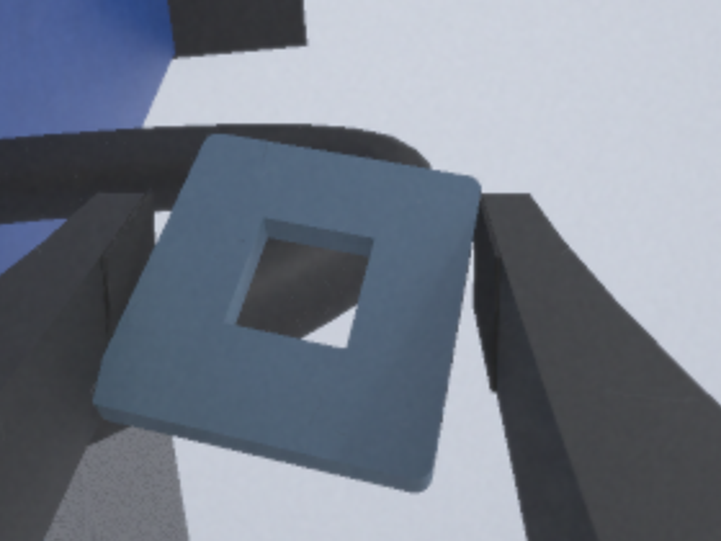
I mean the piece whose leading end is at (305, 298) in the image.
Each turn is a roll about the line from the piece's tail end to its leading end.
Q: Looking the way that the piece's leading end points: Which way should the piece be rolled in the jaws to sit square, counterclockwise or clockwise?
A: Counterclockwise

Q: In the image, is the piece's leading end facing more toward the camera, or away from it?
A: Away
